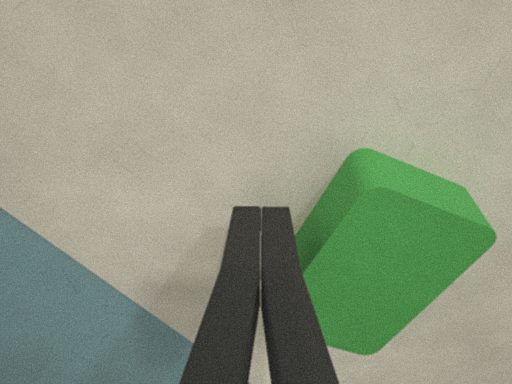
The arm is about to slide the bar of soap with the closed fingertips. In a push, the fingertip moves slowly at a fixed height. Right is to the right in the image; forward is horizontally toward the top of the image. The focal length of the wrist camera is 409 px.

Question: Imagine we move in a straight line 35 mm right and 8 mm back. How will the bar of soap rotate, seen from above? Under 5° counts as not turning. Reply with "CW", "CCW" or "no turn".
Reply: CW
